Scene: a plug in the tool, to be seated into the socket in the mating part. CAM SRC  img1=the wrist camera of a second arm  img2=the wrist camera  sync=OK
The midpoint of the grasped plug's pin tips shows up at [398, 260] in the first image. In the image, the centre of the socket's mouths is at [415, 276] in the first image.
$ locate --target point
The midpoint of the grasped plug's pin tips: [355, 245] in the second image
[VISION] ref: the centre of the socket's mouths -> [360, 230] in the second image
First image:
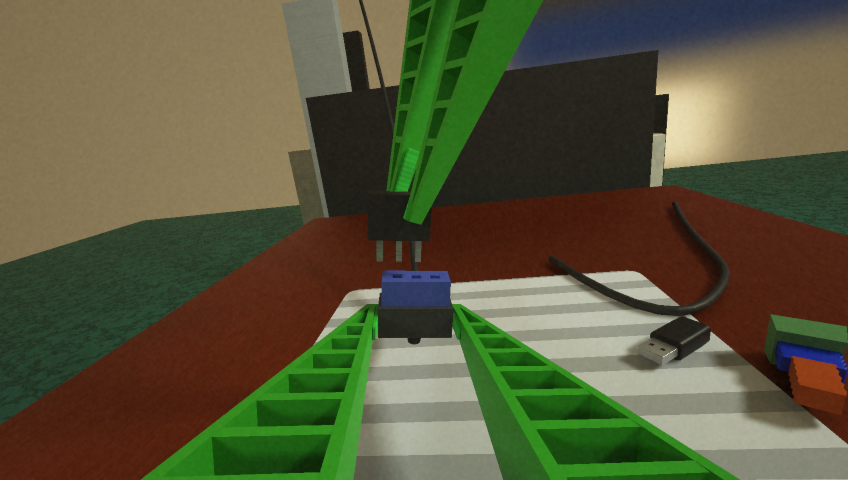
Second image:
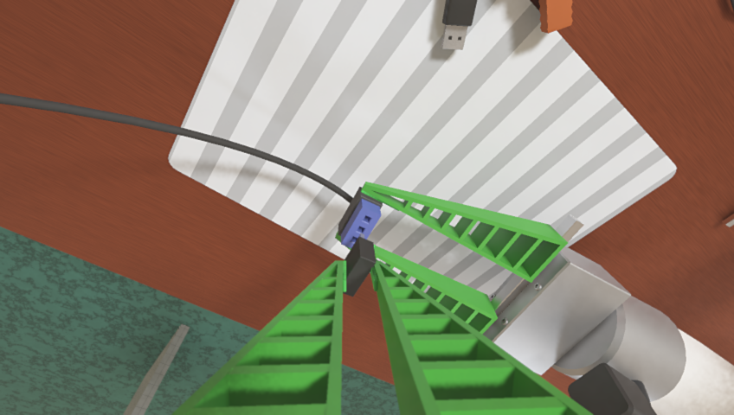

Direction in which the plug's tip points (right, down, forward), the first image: [-0.03, 0.96, 0.28]
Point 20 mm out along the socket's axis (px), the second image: [362, 249]
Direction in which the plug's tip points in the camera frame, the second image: [-0.06, -0.46, 0.89]
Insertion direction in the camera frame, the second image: [-0.06, -0.46, 0.89]
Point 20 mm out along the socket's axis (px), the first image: [417, 231]

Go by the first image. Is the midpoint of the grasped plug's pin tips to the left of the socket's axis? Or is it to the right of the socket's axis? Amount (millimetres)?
Left, 7.3 mm

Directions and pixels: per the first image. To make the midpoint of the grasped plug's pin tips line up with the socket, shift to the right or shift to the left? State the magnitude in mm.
Right, 7.3 mm
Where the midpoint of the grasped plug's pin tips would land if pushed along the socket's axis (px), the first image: [398, 275]

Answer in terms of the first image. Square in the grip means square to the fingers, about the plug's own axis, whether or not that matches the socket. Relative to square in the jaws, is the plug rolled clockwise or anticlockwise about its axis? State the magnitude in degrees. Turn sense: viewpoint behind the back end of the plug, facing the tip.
Clockwise, 26°
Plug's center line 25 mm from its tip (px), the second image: [356, 273]
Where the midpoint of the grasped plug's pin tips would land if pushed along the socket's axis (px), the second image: [354, 239]
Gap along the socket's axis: 6.8 mm

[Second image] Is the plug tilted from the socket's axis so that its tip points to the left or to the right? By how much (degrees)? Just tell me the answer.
0°
